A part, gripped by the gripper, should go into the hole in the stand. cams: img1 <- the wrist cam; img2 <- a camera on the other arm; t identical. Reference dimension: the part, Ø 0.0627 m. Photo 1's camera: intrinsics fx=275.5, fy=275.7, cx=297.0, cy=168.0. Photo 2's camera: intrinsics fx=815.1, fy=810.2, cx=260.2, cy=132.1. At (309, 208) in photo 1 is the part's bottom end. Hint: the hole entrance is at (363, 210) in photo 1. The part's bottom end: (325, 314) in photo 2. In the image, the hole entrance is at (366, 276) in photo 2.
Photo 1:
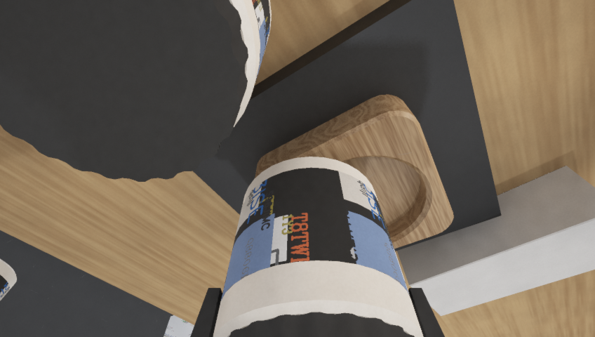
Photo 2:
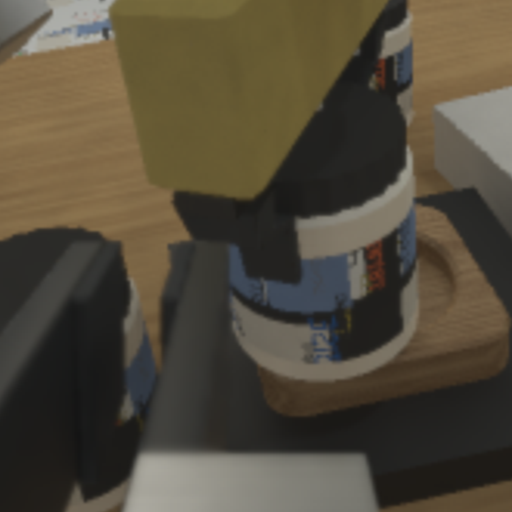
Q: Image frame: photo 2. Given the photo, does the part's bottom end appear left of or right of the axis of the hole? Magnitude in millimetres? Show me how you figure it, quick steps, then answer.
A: Leading end at (325, 314), hole at (366, 276)
Gap along the axis ≈ 4.5 mm
Pushed straight in, it lands at (326, 324)
Its miss has a component of 43.5 px left
Scale that way ≈ 2.83 px/mm
Offset = 43.5 / 2.83 = 15.4 mm
=> 15.4 mm left
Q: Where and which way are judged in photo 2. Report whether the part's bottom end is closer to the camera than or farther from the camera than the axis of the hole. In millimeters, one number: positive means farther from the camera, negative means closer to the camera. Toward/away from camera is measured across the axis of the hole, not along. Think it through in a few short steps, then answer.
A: Photo 2: leading end at (325, 314), hole at (366, 276)
Photo 1: leading end at (309, 208), hole at (363, 210)
Let g be the gap along the axis, d the offset away from photo 2's camera, and s the offset to the right in photo 2
s ≈ -15.4 mm
In photo 2 it looks -12.2 mm out along the axis: 0.76 g + 0.65 d + 0.02 s = -12.2
In photo 1 it looks -24.1 mm across the axis (right is positive): 1.0 d + 0.02 s = -24.1
Solving: g = 4.7 mm, d = -23.8 mm
=> -23.8
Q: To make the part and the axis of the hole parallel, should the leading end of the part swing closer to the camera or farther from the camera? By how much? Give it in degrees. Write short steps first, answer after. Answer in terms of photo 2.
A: If it were straight, the part would be seen about 47° from end-on
It's seen about 47° from end-on
Its back end leans 47 - 47 = 0°
=> 0°
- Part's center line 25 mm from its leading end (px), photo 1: (311, 252)
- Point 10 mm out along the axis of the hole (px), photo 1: (367, 225)
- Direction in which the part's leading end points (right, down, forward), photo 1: [0.00, -0.60, 0.80]
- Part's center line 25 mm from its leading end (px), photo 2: (318, 257)
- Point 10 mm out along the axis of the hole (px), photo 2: (364, 255)
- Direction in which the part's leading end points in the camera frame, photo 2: [0.13, 0.86, 0.50]
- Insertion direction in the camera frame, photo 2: [0.11, 0.86, 0.50]
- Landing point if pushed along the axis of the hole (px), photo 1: (309, 201)
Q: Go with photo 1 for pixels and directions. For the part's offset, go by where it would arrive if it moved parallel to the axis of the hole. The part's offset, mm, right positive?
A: -25.7 mm
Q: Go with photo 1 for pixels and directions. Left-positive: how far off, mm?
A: 25.7 mm
